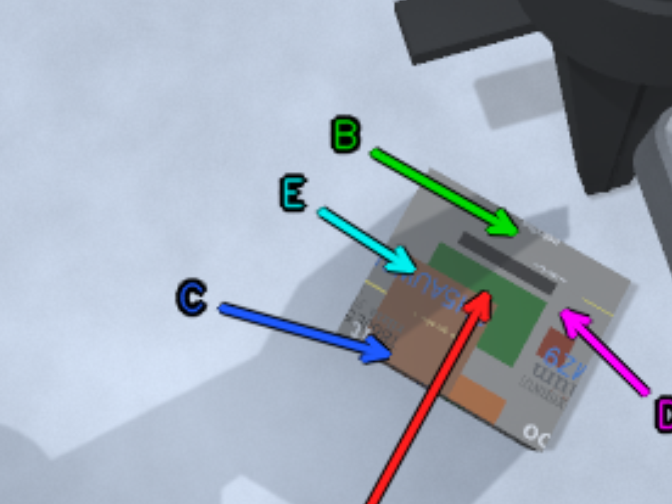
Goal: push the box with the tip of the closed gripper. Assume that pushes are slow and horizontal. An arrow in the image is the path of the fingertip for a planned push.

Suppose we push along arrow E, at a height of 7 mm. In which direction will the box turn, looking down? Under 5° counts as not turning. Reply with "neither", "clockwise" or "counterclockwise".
neither

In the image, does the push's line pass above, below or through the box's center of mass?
Through it

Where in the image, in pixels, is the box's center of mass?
[479, 310]

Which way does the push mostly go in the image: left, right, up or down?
right

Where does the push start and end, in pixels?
From [322, 211] to [410, 268]
